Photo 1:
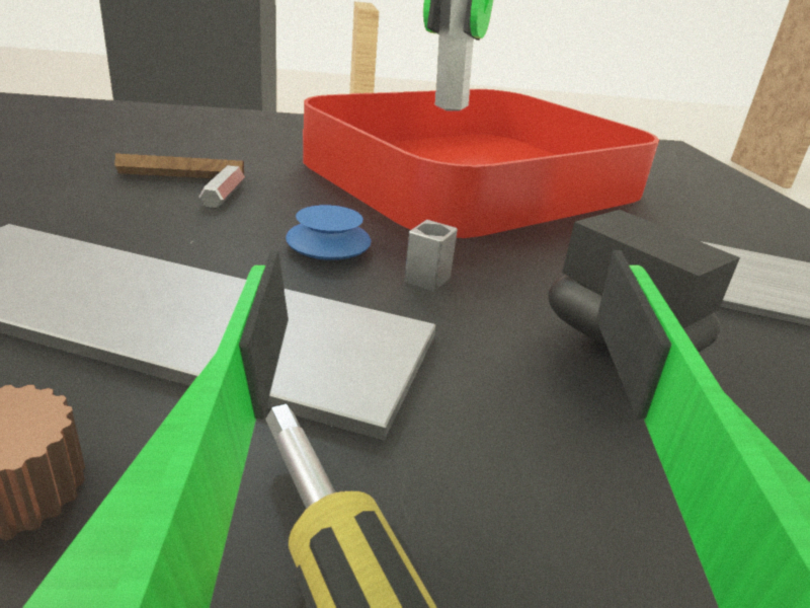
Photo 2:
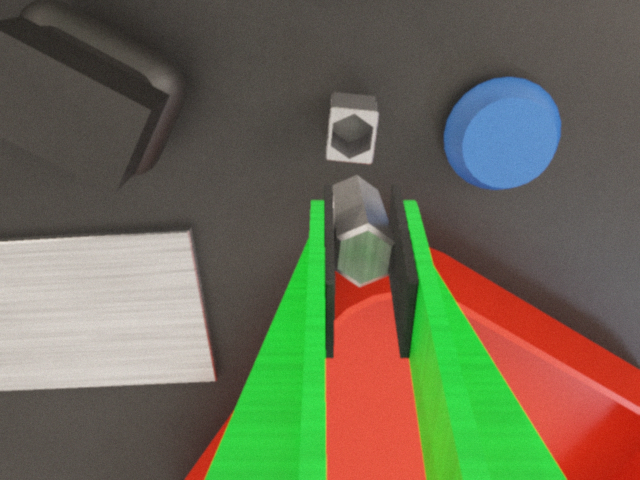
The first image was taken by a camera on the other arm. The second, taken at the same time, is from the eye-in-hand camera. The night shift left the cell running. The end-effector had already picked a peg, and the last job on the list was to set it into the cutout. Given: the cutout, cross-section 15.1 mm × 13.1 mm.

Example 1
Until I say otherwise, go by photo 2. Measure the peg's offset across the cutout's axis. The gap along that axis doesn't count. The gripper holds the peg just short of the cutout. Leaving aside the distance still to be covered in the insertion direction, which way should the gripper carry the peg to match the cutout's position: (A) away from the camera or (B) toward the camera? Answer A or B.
B
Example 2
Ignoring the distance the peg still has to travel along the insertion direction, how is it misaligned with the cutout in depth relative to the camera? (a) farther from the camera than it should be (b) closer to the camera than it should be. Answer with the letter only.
a
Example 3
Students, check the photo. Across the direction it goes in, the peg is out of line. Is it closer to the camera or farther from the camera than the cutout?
Farther
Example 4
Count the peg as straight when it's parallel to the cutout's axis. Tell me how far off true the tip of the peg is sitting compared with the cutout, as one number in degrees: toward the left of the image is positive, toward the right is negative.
2°
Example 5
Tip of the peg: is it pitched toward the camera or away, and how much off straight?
Away, 5°
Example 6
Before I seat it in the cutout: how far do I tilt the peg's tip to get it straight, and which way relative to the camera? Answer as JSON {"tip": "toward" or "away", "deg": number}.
{"tip": "toward", "deg": 5}
